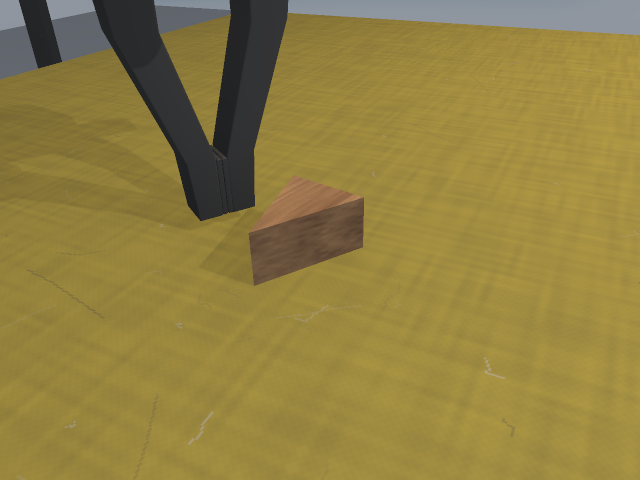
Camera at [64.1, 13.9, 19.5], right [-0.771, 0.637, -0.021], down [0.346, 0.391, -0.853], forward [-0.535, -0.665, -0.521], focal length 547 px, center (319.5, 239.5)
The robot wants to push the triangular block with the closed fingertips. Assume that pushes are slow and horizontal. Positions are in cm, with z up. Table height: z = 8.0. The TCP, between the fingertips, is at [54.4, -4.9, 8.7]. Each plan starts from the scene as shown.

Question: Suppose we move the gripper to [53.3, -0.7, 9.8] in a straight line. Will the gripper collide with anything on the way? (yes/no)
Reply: yes

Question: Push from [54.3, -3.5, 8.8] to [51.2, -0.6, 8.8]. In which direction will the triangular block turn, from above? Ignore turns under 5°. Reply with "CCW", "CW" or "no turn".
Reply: CW

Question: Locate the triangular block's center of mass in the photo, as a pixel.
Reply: [304, 225]

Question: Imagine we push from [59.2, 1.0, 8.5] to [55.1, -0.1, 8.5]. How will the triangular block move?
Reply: It slides along with almost no turn.

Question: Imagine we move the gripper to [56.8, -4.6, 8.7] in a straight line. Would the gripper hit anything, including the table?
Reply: No

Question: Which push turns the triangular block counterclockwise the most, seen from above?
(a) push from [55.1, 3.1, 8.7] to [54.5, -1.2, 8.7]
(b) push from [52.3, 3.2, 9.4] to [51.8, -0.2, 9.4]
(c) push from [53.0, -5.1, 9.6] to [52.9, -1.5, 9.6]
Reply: (b)
